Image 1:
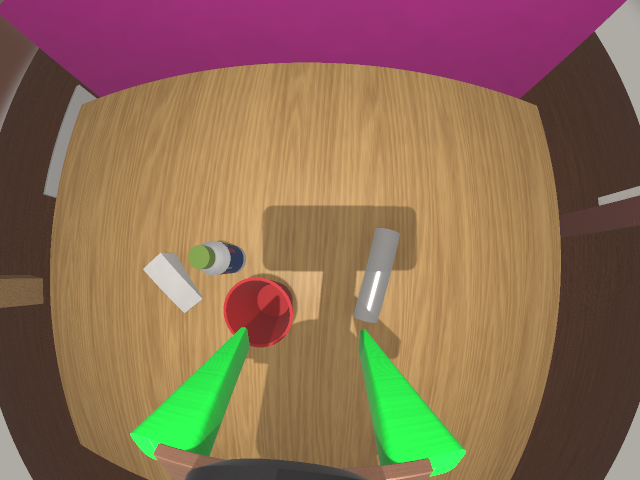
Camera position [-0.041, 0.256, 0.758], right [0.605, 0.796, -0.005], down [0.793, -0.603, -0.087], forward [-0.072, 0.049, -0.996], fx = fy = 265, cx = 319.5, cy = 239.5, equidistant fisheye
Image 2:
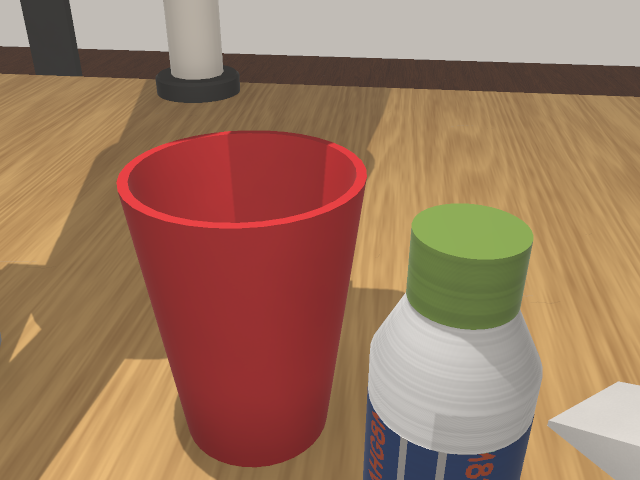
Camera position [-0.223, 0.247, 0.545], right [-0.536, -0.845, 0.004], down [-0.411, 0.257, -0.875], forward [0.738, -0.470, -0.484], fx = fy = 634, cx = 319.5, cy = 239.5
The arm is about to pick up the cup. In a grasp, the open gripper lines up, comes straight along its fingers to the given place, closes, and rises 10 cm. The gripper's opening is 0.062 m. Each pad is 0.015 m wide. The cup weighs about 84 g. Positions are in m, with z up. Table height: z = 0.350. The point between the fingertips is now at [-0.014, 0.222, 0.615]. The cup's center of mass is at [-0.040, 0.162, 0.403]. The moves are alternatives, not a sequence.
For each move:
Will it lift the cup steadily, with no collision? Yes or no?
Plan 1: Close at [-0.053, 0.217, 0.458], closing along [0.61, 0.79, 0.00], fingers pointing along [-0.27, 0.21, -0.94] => No
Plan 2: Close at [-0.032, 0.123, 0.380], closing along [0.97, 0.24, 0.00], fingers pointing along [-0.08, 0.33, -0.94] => No
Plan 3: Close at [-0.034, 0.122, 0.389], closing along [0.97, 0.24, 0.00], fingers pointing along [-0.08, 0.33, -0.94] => No
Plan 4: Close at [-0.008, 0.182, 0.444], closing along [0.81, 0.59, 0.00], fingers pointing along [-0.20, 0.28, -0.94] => Yes
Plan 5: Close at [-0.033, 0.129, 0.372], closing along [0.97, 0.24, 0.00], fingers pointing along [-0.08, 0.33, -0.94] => No
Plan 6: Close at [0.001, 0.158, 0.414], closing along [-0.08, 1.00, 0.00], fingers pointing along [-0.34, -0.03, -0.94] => No
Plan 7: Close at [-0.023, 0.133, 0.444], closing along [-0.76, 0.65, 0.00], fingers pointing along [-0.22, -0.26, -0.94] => Yes
